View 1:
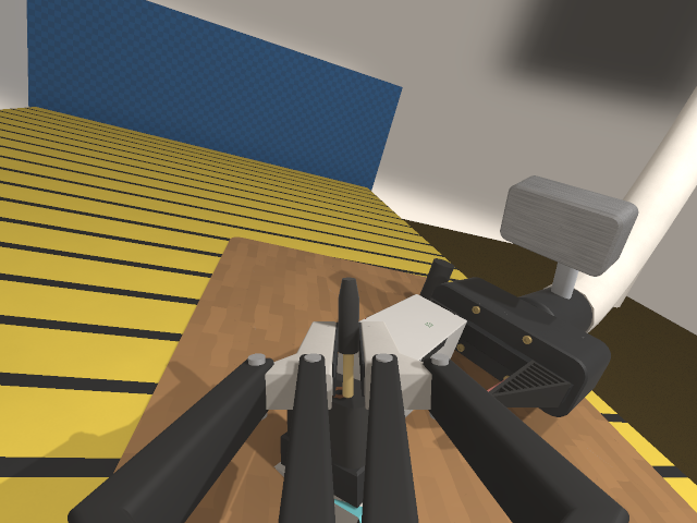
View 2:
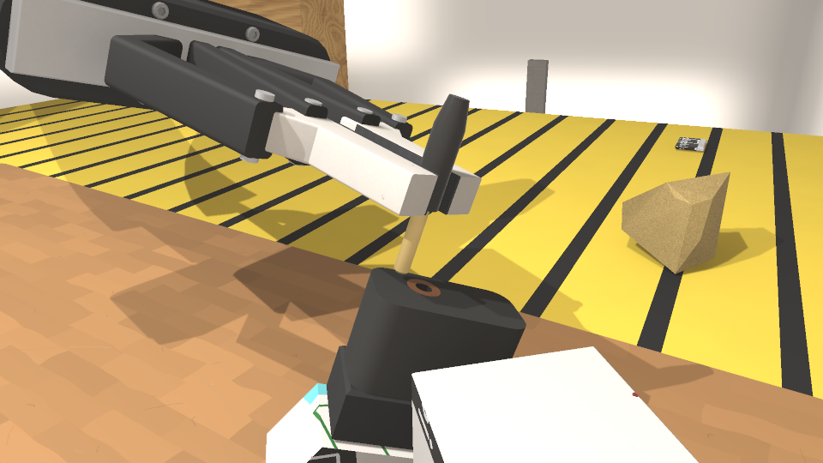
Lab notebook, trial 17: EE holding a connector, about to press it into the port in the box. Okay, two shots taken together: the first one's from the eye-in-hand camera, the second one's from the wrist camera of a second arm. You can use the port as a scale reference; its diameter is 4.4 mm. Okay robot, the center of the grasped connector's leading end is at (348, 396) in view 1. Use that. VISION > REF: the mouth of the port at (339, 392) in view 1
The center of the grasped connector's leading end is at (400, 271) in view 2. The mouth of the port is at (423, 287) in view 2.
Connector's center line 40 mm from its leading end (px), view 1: (348, 292)
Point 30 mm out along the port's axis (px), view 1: (339, 318)
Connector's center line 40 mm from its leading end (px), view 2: (452, 117)
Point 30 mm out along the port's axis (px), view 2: (464, 175)
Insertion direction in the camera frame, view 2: [-0.31, 0.90, 0.30]
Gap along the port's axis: 2 mm
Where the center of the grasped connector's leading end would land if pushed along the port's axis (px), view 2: (398, 277)
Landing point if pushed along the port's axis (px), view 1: (348, 400)
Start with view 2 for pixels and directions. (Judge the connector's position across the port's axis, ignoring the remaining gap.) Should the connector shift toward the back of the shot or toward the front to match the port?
Toward the front
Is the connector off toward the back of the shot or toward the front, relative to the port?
Toward the back
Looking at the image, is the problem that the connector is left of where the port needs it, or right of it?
It's left of it.
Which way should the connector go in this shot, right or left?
It should go right.
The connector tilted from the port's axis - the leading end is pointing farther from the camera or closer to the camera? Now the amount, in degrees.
0°
